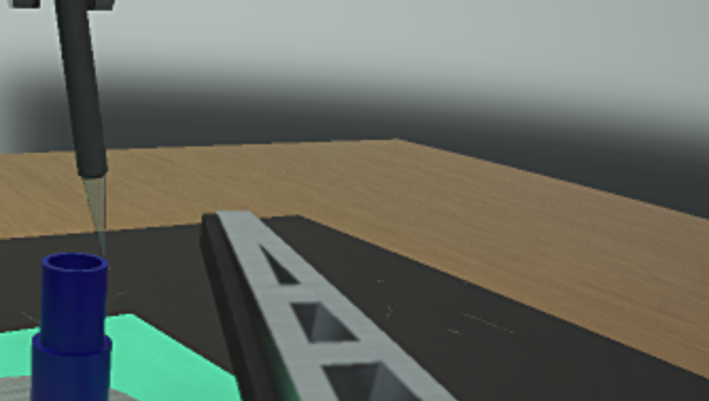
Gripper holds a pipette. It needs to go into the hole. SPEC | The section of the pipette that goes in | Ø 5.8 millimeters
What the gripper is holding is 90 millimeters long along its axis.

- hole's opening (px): (74, 261)
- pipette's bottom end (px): (103, 254)
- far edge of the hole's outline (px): (75, 254)
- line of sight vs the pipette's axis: 71°
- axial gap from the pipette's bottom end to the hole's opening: 1.7 mm
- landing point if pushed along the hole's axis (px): (103, 261)
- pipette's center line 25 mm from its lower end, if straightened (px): (107, 153)
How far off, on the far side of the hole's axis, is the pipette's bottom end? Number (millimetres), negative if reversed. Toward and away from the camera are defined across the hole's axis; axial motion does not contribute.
1.5
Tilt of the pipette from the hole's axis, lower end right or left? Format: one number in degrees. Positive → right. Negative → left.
9
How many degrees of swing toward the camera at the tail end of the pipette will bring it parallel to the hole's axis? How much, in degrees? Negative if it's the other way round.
-3
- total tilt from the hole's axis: 10°
